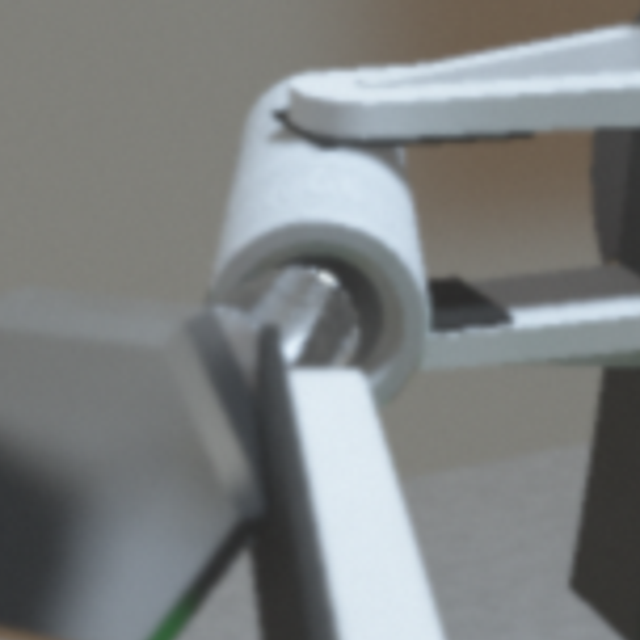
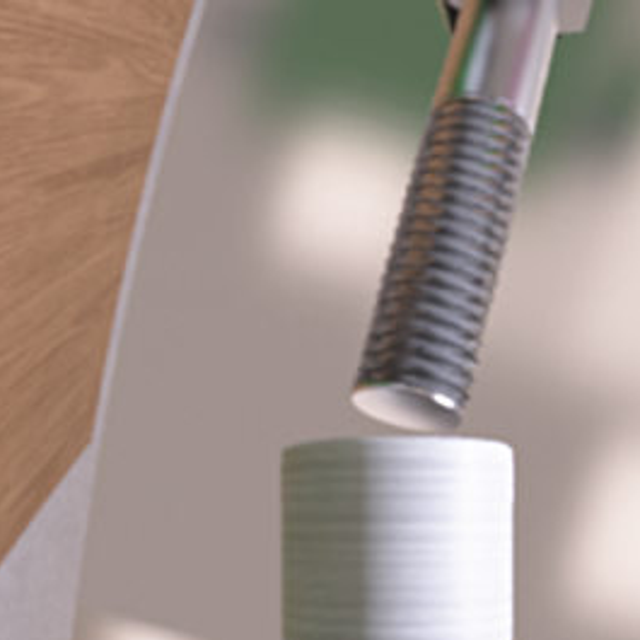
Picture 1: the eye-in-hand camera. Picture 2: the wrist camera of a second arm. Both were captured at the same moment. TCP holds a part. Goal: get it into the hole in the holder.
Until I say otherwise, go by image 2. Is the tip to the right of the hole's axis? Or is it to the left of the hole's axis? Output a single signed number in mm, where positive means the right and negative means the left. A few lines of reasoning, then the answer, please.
Tip at (405, 411), hole at (396, 447)
Gap along the axis ≈ 3.7 mm
Pushed straight in, it lands at (405, 449)
Its miss has a component of 9.8 px to the right
Scale that way ≈ 10.37 px/mm
Offset = 9.8 / 10.37 = 0.9 mm
Answer: 0.9

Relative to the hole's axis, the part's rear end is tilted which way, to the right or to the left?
right

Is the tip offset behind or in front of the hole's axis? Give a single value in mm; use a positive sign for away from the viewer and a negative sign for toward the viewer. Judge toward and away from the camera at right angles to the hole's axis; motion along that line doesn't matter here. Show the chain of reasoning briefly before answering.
Image 2: tip at (405, 411), hole at (396, 447)
Image 1: tip at (297, 329), hole at (316, 325)
Let g be the gap along the axis, d the offset away from image 2's camera, and s the offset to the right in image 2
s ≈ 0.9 mm
In image 2 it looks 3.6 mm out along the axis: 1.0 g - 0.09 d = 3.6
In image 1 it looks -1.8 mm across the axis (right is positive): -1.0 d + 0.04 s = -1.8
Solving: g = 3.8 mm, d = 1.8 mm
Answer: 1.8

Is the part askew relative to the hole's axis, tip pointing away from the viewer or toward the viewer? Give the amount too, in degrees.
10° toward
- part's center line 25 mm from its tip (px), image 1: (239, 369)
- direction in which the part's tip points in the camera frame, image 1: [0.31, -0.02, 0.95]
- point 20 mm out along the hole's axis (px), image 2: (396, 247)
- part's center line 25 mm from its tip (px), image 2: (460, 199)
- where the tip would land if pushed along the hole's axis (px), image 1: (298, 314)

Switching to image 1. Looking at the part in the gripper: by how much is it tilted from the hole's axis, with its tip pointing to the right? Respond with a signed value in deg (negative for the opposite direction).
10

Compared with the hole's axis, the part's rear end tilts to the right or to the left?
left
